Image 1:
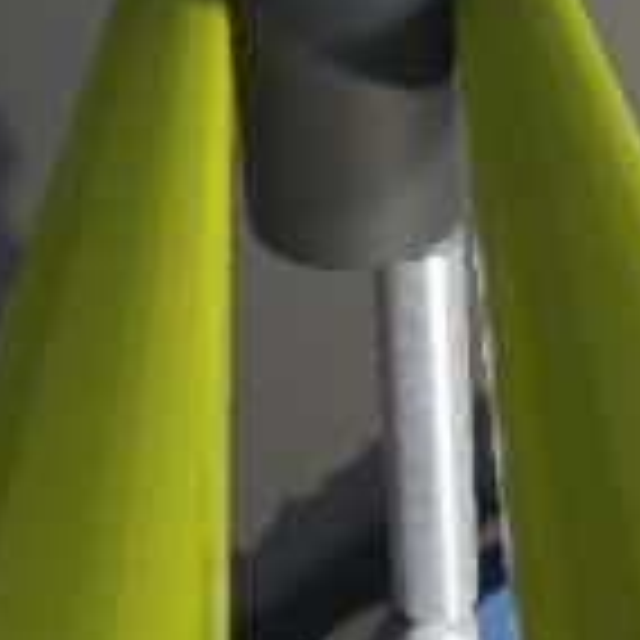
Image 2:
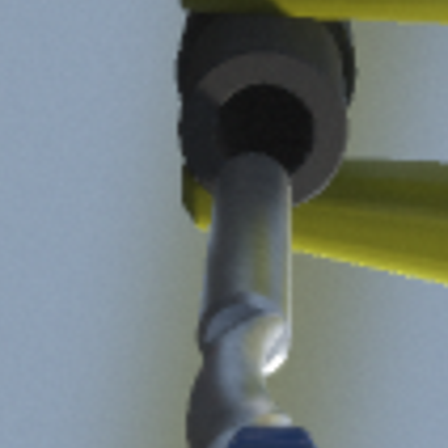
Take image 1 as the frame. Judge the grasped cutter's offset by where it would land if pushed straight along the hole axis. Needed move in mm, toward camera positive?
0.9 mm
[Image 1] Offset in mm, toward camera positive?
-0.9 mm
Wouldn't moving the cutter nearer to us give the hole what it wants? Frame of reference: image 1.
Yes
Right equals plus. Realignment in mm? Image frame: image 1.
-4.8 mm
